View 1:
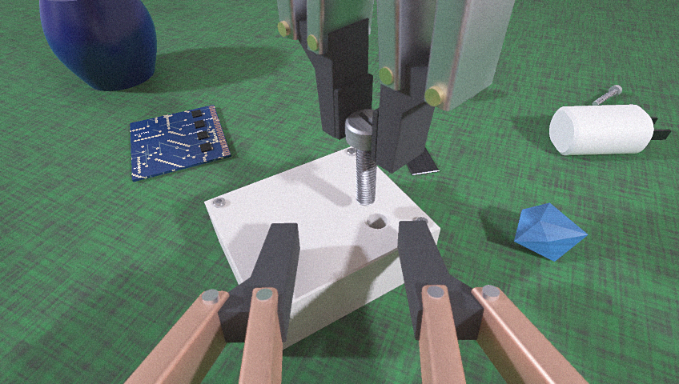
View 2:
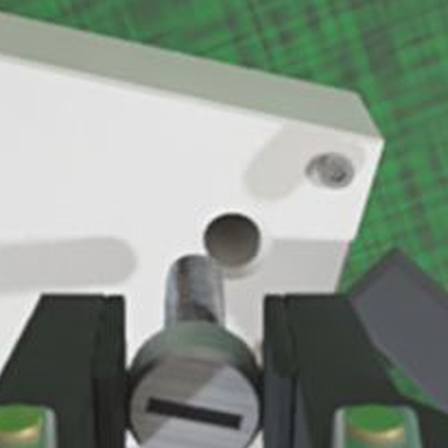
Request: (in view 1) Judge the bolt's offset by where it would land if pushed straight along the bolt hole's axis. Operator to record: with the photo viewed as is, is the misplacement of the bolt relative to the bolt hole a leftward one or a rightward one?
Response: Leftward

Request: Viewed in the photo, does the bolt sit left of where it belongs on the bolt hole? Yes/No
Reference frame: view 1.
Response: Yes

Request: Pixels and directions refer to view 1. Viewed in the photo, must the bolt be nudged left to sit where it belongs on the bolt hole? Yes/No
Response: No

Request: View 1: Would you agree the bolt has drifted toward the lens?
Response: No

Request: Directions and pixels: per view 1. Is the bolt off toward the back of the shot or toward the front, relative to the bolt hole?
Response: Toward the back
